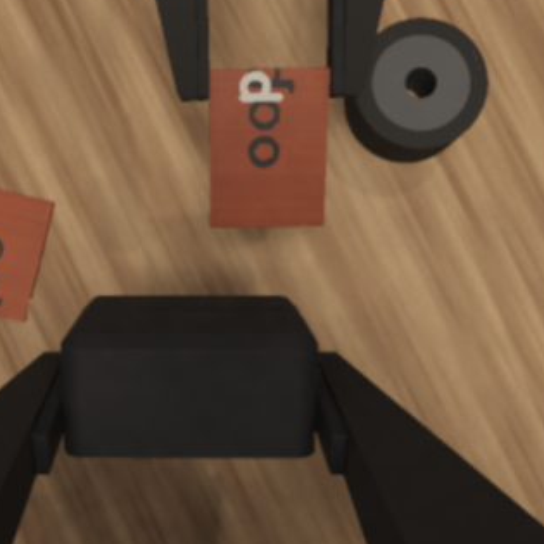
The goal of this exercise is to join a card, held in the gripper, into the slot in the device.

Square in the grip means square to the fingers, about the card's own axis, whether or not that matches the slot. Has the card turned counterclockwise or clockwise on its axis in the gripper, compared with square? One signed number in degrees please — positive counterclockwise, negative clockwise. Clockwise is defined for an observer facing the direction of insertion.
0
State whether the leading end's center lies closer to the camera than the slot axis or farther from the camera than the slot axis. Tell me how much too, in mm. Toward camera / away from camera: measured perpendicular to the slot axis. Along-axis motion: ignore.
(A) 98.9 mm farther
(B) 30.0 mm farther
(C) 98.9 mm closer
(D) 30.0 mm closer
B
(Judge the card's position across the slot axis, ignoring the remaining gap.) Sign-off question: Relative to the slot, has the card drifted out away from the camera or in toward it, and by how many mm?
Out away from the camera, 30.0 mm
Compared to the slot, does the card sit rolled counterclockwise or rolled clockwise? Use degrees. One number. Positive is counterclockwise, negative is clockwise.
1
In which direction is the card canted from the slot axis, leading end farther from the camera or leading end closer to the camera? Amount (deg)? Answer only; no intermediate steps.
Farther, 5°
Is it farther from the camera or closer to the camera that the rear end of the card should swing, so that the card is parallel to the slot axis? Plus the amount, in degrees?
Farther, 5°
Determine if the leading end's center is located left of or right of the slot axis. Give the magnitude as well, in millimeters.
Right, 10.8 mm
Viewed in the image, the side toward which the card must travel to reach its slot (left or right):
Left
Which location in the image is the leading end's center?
(266, 226)
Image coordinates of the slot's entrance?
(209, 307)
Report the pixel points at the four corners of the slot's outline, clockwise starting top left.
(140, 306), (278, 306), (279, 309), (139, 309)
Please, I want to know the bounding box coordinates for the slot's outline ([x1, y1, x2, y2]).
[139, 306, 279, 309]
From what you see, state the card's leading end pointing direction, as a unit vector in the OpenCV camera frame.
[0.01, 0.96, 0.29]
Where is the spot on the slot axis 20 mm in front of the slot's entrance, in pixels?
(210, 194)
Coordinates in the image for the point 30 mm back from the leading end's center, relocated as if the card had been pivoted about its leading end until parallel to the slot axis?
(269, 79)
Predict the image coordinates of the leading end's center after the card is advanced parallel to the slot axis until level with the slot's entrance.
(265, 278)
